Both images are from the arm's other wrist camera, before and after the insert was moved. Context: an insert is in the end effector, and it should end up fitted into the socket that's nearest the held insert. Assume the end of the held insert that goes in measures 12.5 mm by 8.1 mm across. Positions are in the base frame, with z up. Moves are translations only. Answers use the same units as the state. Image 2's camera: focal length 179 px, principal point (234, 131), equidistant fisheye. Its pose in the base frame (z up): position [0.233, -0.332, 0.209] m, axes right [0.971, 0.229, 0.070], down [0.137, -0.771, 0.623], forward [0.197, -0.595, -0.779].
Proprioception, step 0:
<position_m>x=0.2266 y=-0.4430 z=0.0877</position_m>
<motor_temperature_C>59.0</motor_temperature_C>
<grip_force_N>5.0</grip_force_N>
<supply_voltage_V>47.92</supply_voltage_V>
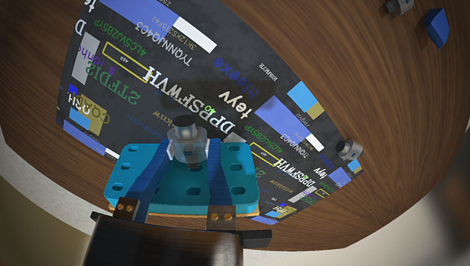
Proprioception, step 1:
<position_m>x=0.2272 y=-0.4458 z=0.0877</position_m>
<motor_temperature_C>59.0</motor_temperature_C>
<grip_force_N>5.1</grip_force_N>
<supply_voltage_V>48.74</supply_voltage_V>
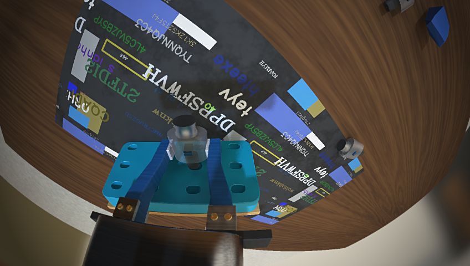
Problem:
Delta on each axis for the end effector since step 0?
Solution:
x=0.0006 y=-0.0028 z=0.0000
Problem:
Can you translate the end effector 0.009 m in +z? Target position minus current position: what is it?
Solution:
x=0.0000 y=0.0000 z=0.0090
